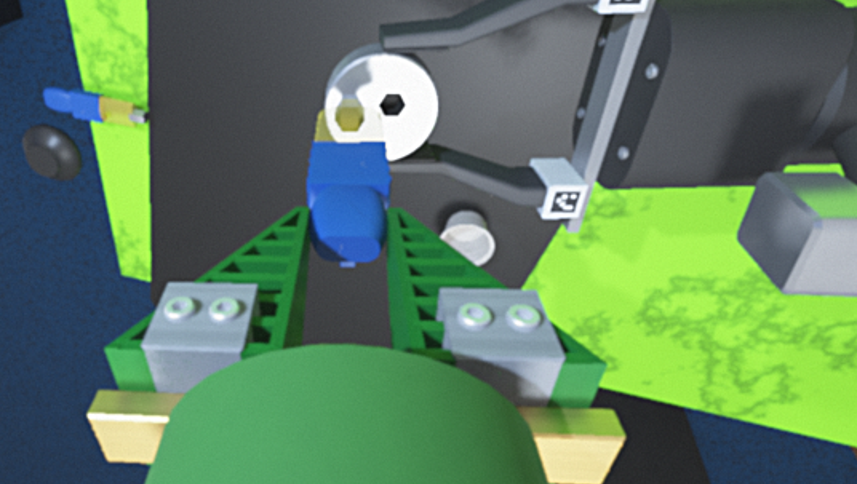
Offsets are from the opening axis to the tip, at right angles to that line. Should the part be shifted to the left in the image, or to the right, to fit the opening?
It should be shifted to the right.
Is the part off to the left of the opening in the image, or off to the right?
It's off to the left.
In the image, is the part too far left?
Yes
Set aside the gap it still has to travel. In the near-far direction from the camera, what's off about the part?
It's too near the camera.
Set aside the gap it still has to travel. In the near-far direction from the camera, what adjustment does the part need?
Move it farther from the camera.
